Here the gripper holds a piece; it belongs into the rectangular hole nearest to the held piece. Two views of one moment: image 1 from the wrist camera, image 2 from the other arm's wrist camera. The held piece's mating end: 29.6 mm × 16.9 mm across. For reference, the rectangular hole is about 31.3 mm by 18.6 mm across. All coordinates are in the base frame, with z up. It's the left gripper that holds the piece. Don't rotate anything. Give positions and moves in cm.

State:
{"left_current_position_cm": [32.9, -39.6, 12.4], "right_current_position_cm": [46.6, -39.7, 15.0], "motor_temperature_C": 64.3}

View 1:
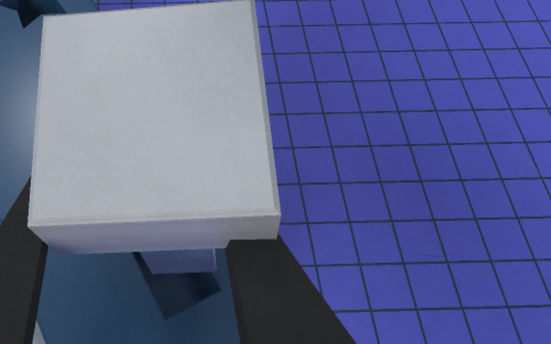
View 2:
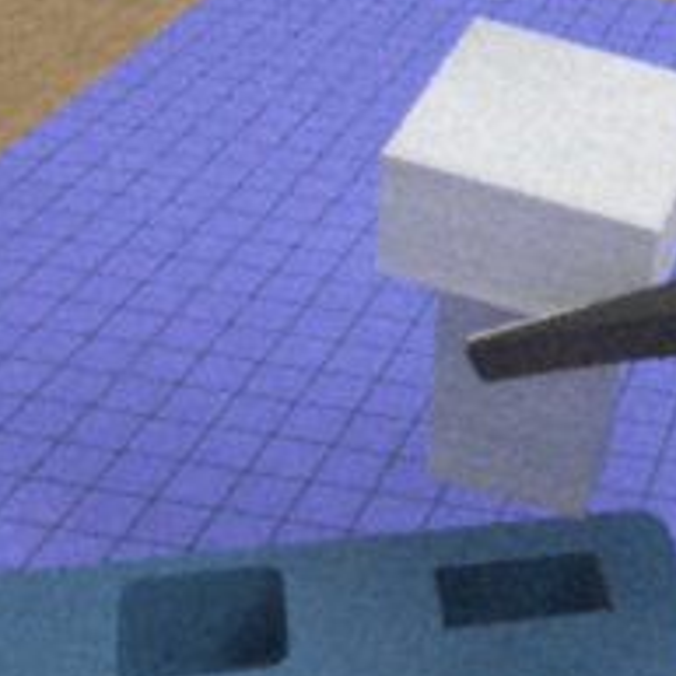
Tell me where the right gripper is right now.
[46.6, -39.7, 15.0]
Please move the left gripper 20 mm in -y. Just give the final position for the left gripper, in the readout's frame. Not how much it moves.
[32.9, -41.6, 12.4]
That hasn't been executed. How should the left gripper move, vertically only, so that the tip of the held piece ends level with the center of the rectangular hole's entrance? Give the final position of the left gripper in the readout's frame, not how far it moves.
[32.9, -39.6, 9.8]
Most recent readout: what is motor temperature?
64.3 C
